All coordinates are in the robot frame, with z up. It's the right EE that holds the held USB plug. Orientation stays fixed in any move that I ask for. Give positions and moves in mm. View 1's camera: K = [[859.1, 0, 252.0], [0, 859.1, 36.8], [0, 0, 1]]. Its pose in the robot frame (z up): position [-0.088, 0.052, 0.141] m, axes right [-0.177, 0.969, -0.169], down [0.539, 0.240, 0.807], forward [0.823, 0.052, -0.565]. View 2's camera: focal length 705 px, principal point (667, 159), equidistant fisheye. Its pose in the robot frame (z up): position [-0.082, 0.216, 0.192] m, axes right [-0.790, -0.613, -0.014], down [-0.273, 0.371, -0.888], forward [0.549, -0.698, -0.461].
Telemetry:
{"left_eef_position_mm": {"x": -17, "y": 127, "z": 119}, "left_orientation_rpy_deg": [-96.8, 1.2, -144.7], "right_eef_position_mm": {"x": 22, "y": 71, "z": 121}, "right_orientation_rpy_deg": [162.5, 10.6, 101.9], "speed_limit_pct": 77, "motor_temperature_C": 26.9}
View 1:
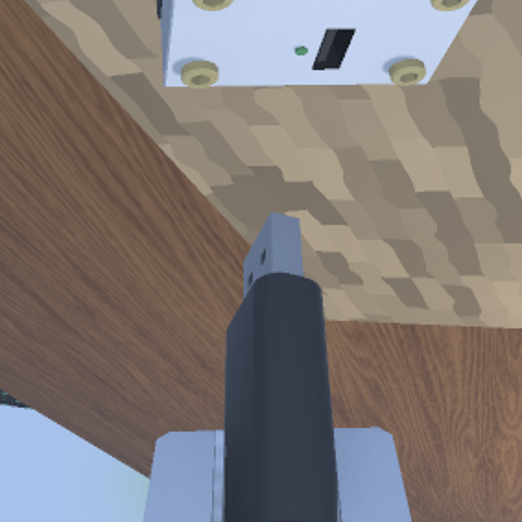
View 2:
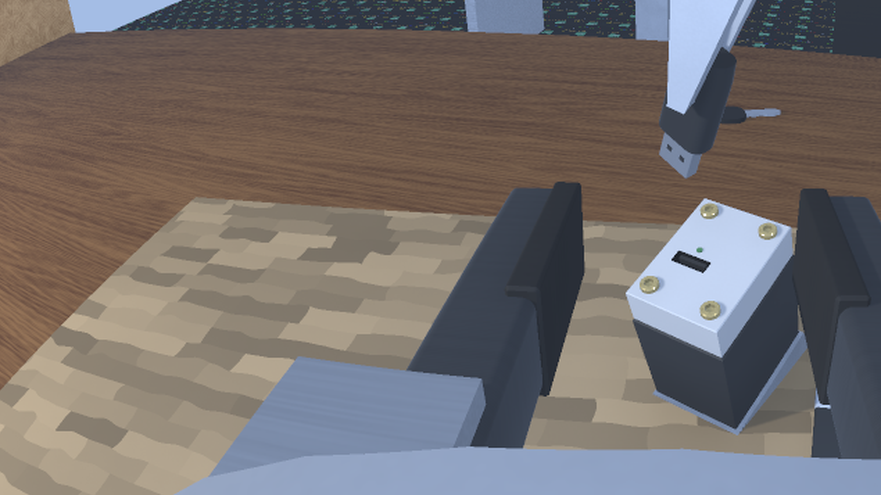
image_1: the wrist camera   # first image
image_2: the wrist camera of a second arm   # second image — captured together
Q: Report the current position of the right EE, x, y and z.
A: {"x": 22, "y": 71, "z": 121}
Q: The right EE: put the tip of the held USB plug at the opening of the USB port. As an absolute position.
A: {"x": 14, "y": 75, "z": 91}
